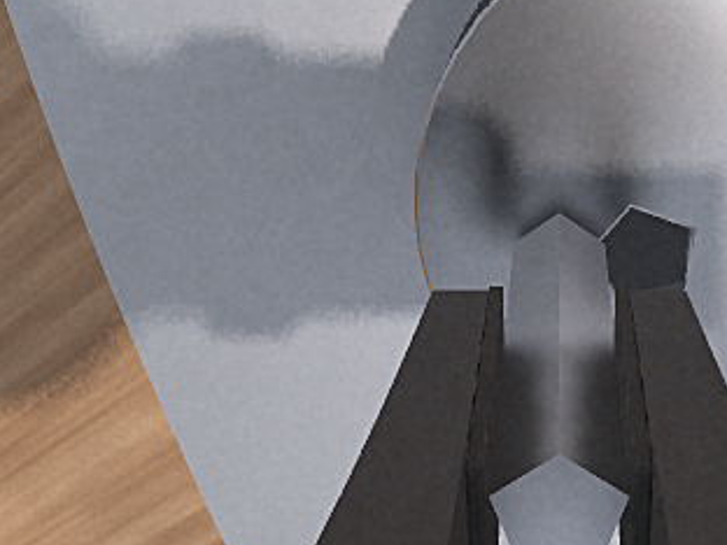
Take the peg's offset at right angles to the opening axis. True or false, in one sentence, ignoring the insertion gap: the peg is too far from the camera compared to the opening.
False, it is not too far from the camera.

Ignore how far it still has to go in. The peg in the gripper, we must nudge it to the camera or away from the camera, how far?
Away from the camera, 2.0 mm.

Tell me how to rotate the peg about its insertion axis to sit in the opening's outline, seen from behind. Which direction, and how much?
Counterclockwise, 15 degrees

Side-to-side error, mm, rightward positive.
-10.1 mm

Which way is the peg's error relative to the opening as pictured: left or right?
Left

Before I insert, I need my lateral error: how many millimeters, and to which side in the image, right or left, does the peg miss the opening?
10.1 mm, left
